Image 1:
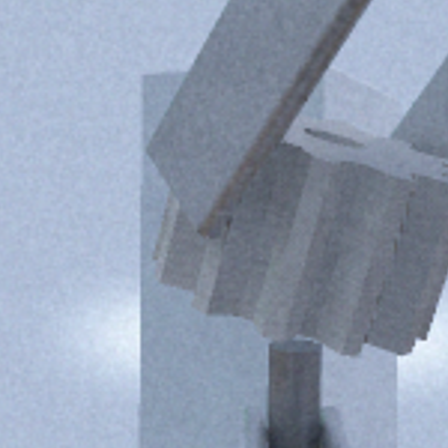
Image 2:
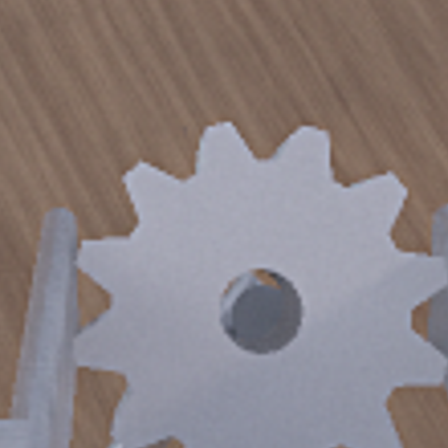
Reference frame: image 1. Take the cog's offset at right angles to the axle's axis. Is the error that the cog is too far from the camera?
No
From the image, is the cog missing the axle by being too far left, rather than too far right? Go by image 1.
Yes
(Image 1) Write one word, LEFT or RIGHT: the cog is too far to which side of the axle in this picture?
LEFT
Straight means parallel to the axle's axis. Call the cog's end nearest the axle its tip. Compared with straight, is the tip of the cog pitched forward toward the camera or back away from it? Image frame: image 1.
The tip is pitched back away from the camera.
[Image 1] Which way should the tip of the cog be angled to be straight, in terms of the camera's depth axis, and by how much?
Toward the camera, 5°
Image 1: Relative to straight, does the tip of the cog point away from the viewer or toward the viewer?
away
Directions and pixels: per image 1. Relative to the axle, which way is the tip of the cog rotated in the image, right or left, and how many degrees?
Left, 14 degrees
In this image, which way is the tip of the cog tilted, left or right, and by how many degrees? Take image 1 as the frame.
Left, 14 degrees
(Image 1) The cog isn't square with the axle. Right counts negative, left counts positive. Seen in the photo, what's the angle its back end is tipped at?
-14°
